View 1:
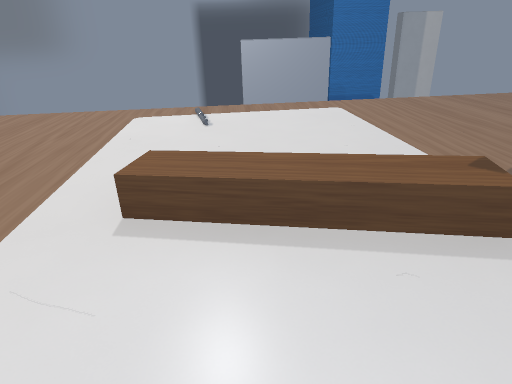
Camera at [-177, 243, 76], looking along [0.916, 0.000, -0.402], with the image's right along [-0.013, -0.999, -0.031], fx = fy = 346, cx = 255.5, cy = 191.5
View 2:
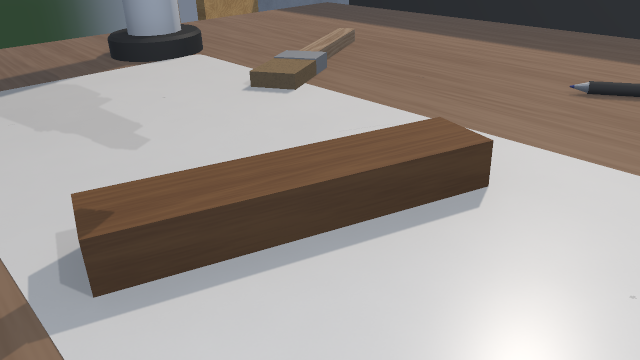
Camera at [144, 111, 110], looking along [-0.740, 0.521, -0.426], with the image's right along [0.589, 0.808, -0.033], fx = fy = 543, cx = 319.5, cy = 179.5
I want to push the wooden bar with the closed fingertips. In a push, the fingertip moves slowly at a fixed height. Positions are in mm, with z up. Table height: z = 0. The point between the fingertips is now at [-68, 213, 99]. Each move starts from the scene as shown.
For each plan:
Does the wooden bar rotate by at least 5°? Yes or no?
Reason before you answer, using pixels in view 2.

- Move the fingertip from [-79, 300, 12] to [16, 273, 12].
Center of mass: [300, 189]
Path: [364, 116] to [462, 186]
Looking along the push, its line passes 61 mm left of the center of mass.
Pushing on the left turns it clockwise.
Answer: Yes

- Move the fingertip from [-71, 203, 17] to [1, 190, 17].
Center of mass: [300, 189]
Path: [211, 156] to [269, 227]
Looking along the push, its line passes 25 mm right of the center of mass.
Pushing on the right turns it counterclockwise.
Answer: Yes

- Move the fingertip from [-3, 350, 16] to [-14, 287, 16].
Center of mass: [300, 189]
Path: [537, 124] to [434, 148]
The line of the push goes through the center of mass.
That leaves almost no lever to turn it.
Answer: No

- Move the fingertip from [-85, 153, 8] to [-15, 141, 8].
Center of mass: [300, 189]
Path: [94, 193] to [116, 279]
Looking along the push, its line passes 77 mm right of the center of mass.
Pushing on the right turns it counterclockwise.
Answer: Yes

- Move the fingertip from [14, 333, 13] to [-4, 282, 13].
Center of mass: [300, 189]
Path: [547, 146] to [443, 163]
The line of the push goes through the center of mass.
That leaves almost no lever to turn it.
Answer: No

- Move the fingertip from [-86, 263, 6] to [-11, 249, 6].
Center of mass: [300, 189]
Path: [302, 138] to [376, 192]
Looking along the push, its line passes 31 mm left of the center of mass.
Pushing on the left turns it clockwise.
Answer: Yes

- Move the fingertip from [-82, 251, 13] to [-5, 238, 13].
Center of mass: [300, 189]
Path: [288, 133] to [365, 191]
Looking along the push, its line passes 21 mm left of the center of mass.
Pushing on the left turns it clockwise.
Answer: Yes

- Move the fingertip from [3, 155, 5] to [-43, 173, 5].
Center of mass: [300, 189]
Path: [181, 297] to [176, 223]
Looking along the push, its line passes 51 mm left of the center of mass.
Pushing on the left turns it clockwise.
Answer: Yes
